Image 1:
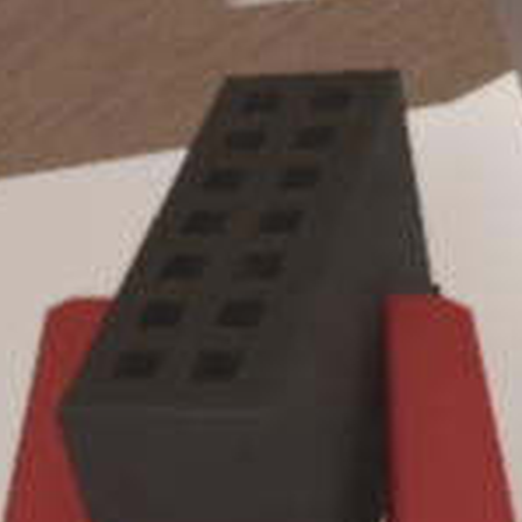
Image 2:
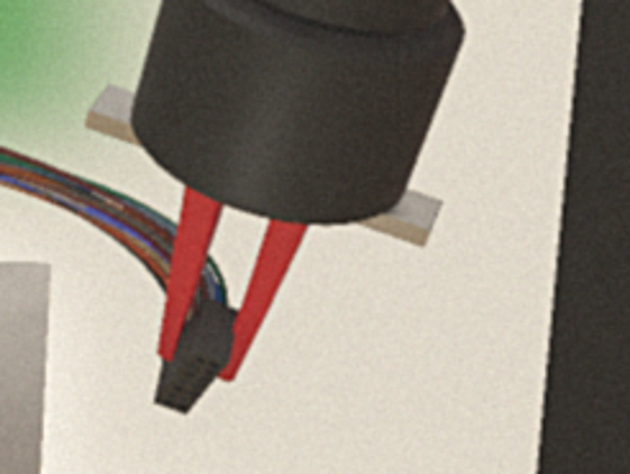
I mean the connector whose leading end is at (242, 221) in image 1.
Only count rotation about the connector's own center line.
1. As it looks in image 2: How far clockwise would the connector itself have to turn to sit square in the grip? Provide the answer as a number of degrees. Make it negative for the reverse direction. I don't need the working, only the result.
-14
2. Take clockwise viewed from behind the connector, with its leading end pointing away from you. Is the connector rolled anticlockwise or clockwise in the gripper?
anticlockwise
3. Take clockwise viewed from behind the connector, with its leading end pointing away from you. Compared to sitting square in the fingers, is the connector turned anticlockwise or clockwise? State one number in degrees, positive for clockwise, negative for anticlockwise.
-14
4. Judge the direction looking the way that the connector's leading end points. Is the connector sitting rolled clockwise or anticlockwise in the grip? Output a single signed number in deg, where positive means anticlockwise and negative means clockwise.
14
